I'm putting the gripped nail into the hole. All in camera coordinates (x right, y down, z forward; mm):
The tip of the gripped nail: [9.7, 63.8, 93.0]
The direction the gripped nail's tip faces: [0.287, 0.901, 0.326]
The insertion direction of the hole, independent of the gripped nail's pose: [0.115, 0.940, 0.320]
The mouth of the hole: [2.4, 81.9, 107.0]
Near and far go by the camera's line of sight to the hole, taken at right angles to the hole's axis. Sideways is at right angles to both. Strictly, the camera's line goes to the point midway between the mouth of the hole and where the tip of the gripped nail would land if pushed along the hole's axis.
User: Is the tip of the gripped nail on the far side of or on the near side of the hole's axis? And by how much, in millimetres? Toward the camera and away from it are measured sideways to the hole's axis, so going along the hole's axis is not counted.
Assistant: Near side, 8 mm

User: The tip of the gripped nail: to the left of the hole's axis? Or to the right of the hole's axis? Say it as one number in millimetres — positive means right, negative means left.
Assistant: 9

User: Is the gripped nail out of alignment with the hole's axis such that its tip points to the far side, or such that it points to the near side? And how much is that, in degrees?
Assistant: 0°

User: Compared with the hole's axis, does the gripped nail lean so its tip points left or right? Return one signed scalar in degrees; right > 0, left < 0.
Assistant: 10
